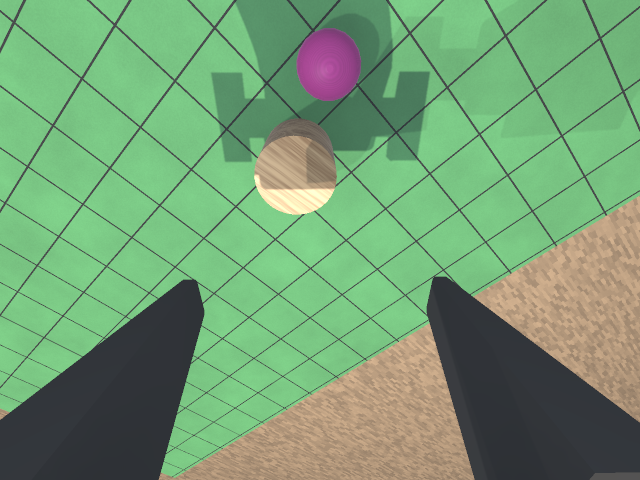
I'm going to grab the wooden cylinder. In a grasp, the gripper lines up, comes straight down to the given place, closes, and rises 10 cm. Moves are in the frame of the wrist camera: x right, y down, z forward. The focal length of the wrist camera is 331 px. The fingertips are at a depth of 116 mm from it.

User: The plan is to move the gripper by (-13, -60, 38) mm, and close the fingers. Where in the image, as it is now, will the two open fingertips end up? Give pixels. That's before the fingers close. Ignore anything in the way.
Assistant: (201, 152) and (373, 150)

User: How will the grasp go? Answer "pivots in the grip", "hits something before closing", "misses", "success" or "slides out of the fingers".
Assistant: misses

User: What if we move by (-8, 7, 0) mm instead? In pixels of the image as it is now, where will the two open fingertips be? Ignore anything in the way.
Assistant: (178, 316) and (407, 313)

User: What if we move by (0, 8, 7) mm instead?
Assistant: (207, 314) and (423, 311)

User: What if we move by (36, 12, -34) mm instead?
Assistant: (297, 367) and (618, 363)

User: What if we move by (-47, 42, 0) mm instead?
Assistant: (65, 417) and (295, 413)

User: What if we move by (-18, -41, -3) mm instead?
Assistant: (145, 175) and (380, 173)

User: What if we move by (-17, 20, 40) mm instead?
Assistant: (194, 325) and (364, 322)

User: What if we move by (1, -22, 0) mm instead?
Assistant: (204, 231) and (432, 229)

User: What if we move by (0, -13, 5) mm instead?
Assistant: (205, 257) and (424, 255)
